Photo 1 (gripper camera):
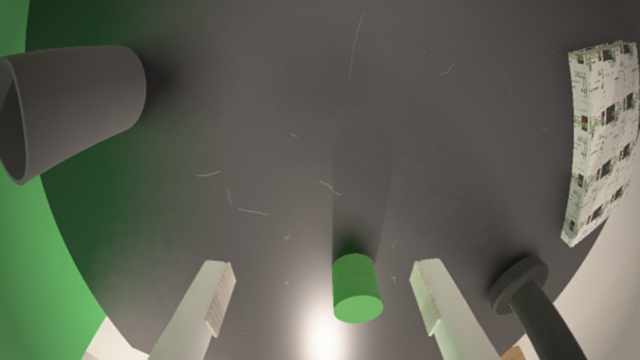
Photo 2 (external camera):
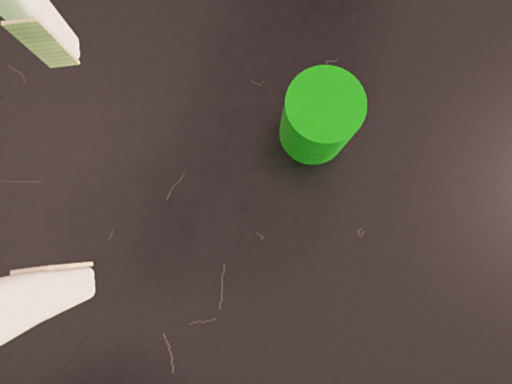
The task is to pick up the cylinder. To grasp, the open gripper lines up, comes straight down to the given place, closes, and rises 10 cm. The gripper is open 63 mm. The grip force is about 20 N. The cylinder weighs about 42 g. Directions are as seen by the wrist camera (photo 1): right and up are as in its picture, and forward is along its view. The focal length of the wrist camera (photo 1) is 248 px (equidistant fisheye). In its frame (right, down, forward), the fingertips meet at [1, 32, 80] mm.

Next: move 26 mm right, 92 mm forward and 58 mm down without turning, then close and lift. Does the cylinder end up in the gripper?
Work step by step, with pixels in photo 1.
Open fingertips: [313, 300] and [395, 296]
Their height above the table: 34 mm
Way in: clear.
The fingers overlap it by 10 mm from their tips.
Width at the pads: 36 mm
Once gripped, the pads press on it head-on.
Weight: about 42 g
Center of mass: [355, 288], 1 mm horizontally from the middle of where it's gripped
The pads can hold that.
Answer: Yes
